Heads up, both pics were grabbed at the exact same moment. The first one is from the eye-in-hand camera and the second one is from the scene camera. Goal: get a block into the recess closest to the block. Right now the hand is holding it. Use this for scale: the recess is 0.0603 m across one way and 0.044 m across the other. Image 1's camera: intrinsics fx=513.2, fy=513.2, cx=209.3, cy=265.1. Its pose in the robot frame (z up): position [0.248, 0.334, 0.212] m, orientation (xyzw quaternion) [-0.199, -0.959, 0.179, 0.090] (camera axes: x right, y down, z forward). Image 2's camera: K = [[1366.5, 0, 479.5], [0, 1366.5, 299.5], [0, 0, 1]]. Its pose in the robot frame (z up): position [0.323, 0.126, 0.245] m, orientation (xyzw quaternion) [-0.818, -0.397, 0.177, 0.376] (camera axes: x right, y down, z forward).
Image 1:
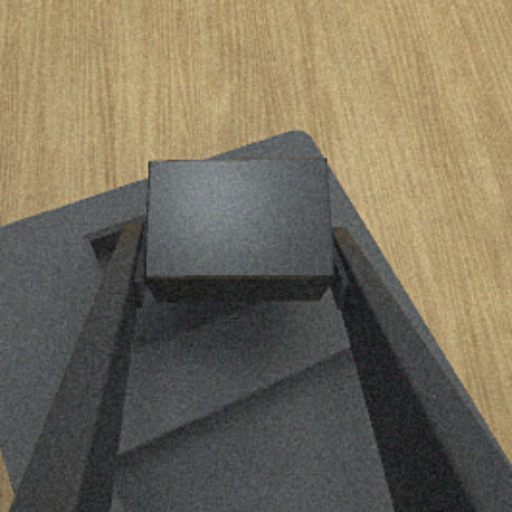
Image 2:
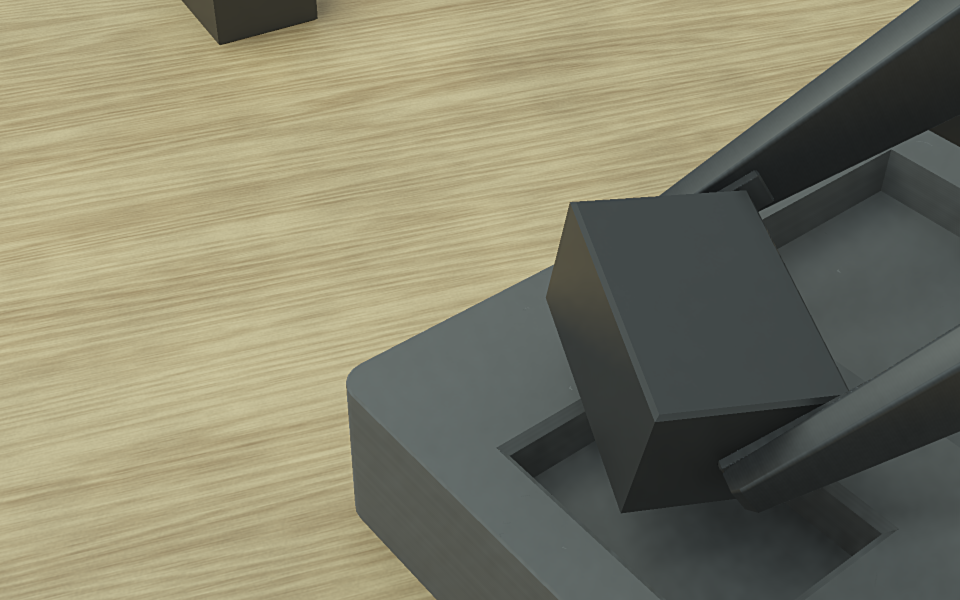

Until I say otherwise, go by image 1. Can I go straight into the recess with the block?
Not yet. Tilt the block's top 6.5 deg right and 7.1 deg away from the camera, pivoting on its leading end. Turn it 24.8 deg counterclockwise, as seen from its top. Shift the block 0.0149 m left and 0.0042 m toward the camera. Then slide it straight in.
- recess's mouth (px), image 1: [189, 261]
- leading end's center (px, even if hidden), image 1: [236, 248]
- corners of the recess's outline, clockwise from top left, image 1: [89, 238], [237, 186], [289, 284], [134, 348]
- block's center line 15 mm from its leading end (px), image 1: [237, 233]
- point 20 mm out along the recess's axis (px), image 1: [193, 237]
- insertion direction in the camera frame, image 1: [-0.10, 0.38, 0.92]
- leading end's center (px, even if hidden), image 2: [668, 392]
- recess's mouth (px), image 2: [691, 487]
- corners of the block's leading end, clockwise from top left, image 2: [549, 303], [708, 289], [798, 489], [622, 511]
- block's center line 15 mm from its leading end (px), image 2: [687, 344]
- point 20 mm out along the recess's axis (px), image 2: [703, 416]
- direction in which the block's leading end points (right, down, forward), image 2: [-0.13, 0.67, 0.73]
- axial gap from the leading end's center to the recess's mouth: 0.0116 m
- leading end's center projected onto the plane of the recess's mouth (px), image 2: [663, 432]
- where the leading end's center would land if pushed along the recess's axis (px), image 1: [231, 261]
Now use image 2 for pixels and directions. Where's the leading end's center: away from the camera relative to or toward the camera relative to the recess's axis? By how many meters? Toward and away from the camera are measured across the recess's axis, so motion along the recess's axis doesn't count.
0.0137 m away
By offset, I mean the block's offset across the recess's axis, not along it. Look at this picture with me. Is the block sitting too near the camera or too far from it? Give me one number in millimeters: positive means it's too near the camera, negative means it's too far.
-13.7 mm
